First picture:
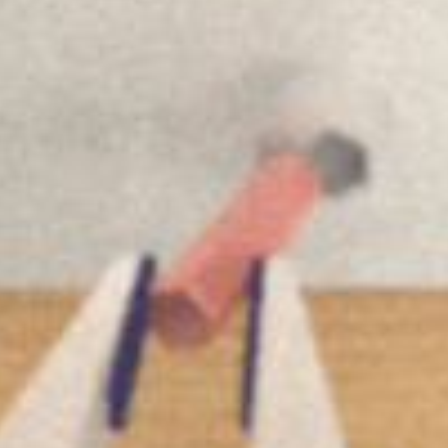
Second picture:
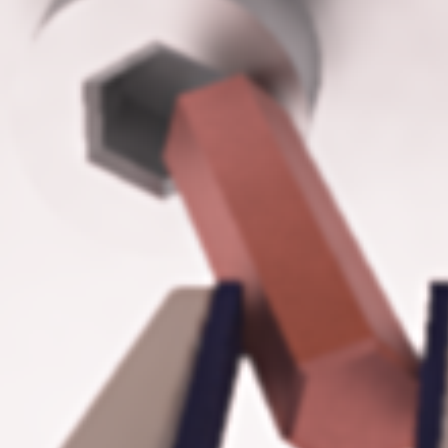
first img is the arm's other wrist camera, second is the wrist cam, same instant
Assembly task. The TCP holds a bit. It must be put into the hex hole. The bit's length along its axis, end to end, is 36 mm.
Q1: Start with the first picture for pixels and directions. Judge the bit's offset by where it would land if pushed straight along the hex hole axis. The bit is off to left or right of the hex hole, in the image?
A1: Left

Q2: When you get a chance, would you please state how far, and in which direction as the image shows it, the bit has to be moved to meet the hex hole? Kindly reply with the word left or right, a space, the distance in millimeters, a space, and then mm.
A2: right 4.5 mm

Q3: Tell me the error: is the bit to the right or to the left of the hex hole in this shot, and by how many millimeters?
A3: To the left, 4.5 millimeters

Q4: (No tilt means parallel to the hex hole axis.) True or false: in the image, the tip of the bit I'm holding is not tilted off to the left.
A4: True

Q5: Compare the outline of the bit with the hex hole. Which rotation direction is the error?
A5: Clockwise

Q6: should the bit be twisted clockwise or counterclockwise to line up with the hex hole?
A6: counterclockwise
